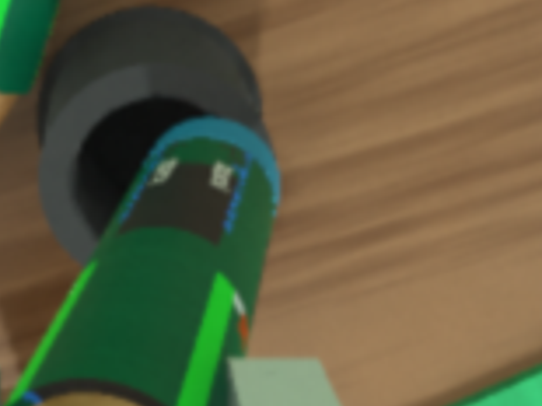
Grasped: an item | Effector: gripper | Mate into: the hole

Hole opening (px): (158, 180)
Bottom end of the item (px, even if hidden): (212, 181)
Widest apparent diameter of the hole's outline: 170 px
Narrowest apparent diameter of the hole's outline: 160 px
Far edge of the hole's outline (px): (174, 257)
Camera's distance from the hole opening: 16.2 cm
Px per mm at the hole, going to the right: 7.4
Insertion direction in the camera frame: [-0.03, -0.31, 0.95]
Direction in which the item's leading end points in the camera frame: [0.17, -0.31, 0.93]
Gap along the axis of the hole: 7.8 mm
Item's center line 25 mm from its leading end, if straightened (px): (232, 252)
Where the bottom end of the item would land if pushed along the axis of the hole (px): (207, 163)
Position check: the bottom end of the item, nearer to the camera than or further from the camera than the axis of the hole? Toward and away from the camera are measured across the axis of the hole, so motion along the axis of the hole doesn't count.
Nearer
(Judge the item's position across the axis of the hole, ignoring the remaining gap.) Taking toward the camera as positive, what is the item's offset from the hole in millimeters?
1.0 mm
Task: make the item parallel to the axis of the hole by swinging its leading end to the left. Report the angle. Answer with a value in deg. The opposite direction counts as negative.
12
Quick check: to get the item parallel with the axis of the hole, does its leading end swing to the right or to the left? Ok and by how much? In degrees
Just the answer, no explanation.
12° left
